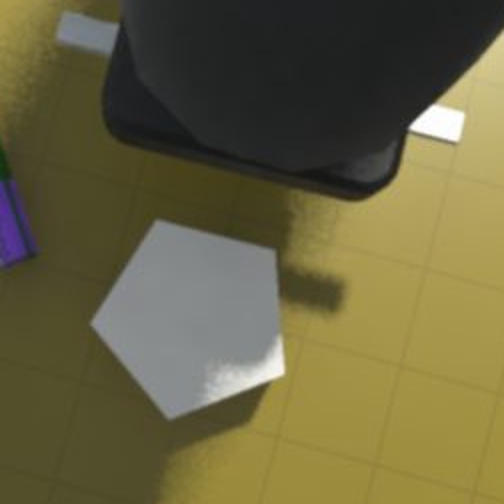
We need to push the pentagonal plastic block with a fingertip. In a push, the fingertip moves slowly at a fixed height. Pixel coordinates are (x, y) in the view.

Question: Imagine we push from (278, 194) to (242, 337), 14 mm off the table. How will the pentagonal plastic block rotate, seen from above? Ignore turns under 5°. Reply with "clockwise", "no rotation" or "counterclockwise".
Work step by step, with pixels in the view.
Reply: In the view, it goes mostly down.
The center of mass is at (193, 318).
The push's line passes right of the center of mass.
Pushing down, right of the center of mass, turns it clockwise.
Answer: clockwise
